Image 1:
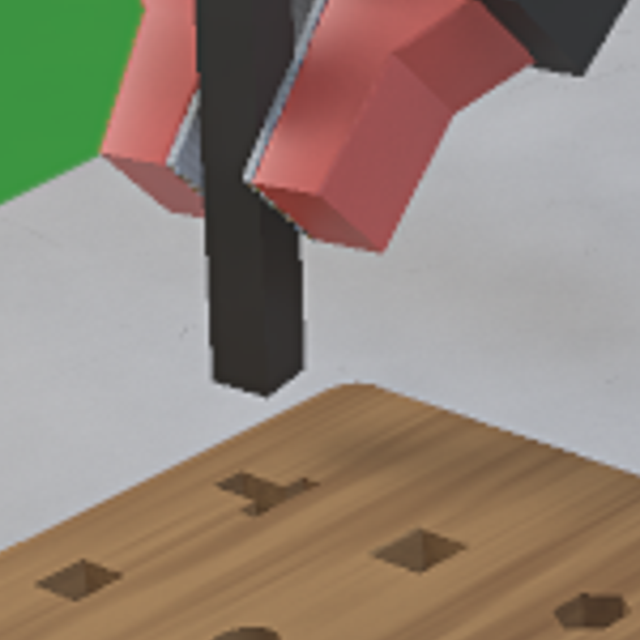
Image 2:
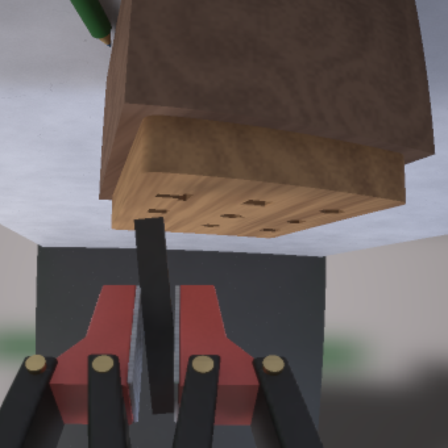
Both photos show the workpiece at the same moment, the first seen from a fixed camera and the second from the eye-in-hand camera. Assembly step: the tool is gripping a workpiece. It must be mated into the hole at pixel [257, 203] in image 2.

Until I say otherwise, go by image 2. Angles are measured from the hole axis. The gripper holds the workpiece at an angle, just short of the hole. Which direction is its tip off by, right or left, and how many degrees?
Left, 6.4 degrees

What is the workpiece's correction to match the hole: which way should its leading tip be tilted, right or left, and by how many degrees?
Right, 6.4 degrees

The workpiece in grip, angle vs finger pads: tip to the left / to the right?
left

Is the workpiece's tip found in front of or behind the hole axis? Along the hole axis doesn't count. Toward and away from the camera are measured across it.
in front

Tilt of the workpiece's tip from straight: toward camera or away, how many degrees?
Toward, 2.6°

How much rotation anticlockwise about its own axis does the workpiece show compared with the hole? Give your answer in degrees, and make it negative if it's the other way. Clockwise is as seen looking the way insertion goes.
12.7

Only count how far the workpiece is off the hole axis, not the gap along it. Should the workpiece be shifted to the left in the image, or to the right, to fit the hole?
It should be shifted to the right.

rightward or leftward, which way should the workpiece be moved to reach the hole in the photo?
rightward
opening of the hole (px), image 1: (420, 548)
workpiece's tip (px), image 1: (258, 375)
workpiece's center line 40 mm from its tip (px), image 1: (246, 63)
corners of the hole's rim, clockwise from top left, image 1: (369, 553), (420, 526), (470, 544), (419, 572)
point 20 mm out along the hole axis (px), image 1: (402, 384)
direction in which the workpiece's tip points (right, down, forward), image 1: [-0.08, 0.89, 0.46]
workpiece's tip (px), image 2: (149, 219)
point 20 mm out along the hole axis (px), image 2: (256, 269)
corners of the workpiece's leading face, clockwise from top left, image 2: (133, 219), (162, 216), (164, 220), (136, 222)
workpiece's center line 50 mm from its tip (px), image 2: (166, 405)
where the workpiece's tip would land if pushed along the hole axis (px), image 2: (150, 188)
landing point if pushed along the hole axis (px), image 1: (266, 442)
